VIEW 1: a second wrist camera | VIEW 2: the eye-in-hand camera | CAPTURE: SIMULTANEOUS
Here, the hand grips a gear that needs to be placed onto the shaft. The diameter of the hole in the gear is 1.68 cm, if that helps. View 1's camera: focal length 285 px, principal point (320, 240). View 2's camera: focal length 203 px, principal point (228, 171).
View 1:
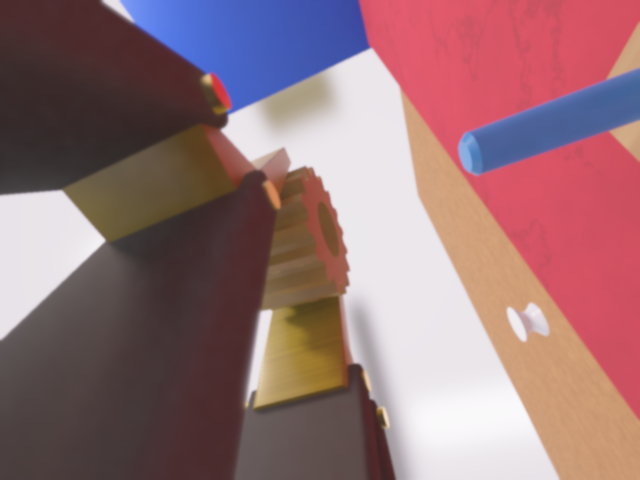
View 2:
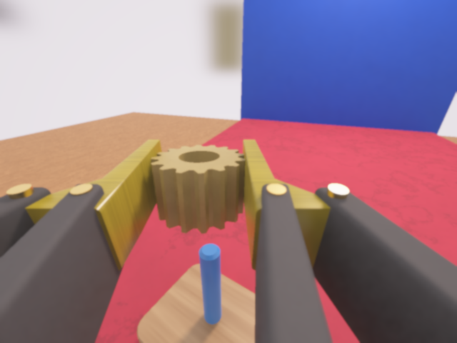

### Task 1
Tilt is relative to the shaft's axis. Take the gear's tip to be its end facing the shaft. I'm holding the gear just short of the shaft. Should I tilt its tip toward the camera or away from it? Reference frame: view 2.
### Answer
Away from the camera.
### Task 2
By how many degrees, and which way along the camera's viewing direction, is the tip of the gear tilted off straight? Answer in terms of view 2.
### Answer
4° toward the camera
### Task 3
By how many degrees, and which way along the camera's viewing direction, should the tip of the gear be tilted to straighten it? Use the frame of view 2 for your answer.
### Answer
4° away from the camera
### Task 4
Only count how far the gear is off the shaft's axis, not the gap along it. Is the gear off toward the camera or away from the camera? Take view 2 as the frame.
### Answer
toward the camera
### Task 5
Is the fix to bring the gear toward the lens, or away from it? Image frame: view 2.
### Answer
Away from the lens, 17 mm.
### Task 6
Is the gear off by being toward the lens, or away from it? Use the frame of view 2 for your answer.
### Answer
Toward the lens, 17 mm.
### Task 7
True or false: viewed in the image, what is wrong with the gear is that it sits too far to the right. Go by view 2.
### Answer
False
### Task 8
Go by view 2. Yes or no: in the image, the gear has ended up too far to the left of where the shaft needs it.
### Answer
Yes
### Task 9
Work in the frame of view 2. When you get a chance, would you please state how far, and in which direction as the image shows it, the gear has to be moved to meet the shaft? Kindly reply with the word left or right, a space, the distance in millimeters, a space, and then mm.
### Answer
right 3 mm
